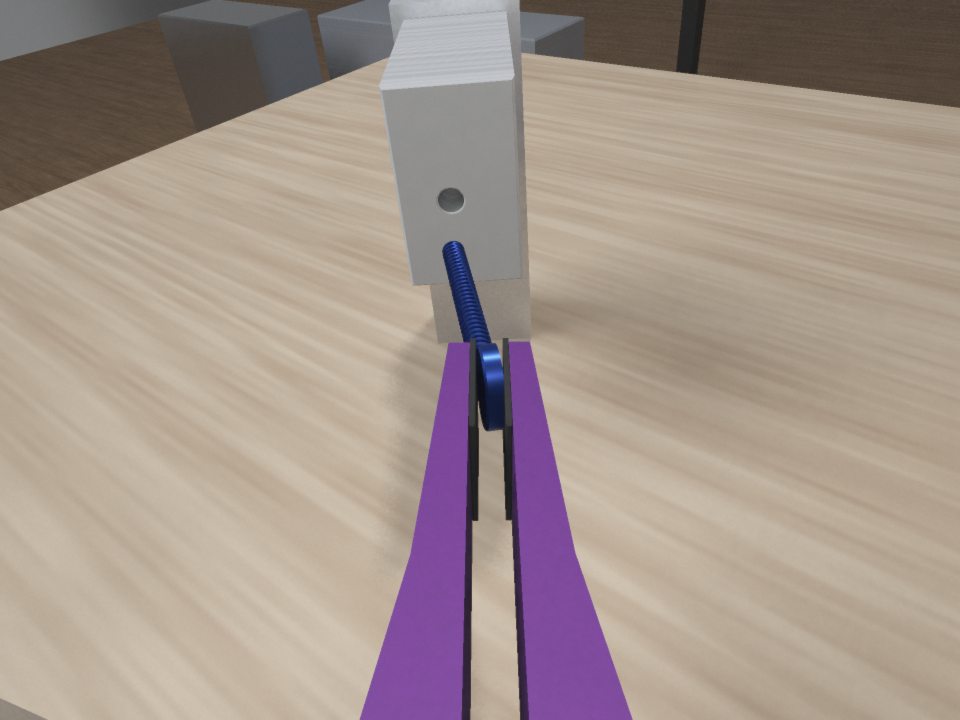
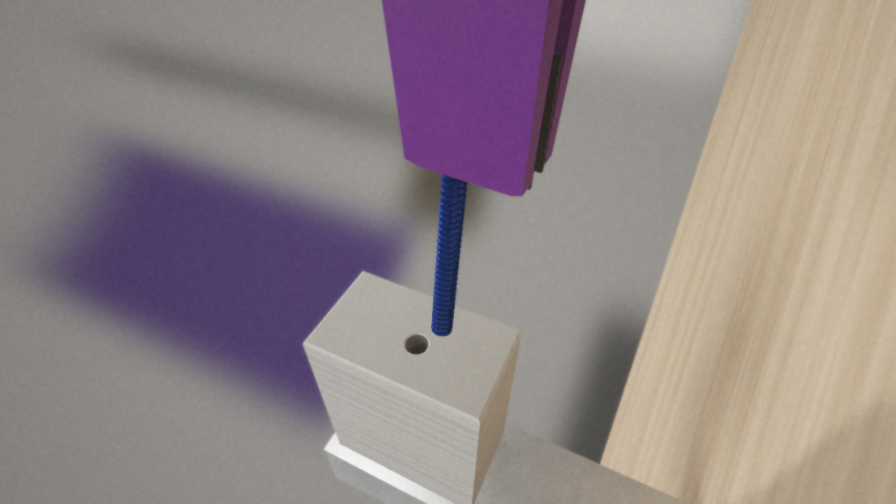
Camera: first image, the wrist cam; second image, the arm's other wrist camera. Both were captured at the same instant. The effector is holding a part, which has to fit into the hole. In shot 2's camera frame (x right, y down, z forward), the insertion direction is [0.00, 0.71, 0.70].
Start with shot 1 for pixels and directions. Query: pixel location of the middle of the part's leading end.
(452, 250)
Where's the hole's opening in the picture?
(450, 200)
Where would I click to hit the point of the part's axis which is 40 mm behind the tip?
(493, 401)
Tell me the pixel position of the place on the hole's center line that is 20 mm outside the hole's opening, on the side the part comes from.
(446, 258)
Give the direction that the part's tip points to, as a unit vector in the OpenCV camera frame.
[-0.16, -0.61, 0.78]
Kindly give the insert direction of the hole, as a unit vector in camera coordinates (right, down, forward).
[0.00, -0.63, 0.78]
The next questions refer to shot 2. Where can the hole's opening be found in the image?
(416, 343)
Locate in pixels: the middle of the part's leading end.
(441, 329)
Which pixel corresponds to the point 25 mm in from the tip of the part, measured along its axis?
(451, 211)
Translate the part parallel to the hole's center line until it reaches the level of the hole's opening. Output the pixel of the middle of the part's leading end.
(442, 353)
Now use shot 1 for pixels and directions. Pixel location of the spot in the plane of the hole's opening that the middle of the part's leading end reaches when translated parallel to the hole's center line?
(454, 228)
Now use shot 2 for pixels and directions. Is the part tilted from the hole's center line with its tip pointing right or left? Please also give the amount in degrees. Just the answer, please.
left, 5 degrees
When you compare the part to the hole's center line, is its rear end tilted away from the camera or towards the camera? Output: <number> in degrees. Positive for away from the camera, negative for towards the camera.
8
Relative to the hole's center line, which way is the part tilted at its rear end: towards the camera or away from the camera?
away
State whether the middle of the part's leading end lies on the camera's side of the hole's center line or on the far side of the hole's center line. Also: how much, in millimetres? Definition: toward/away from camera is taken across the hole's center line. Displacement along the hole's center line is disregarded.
camera's side, 3 mm
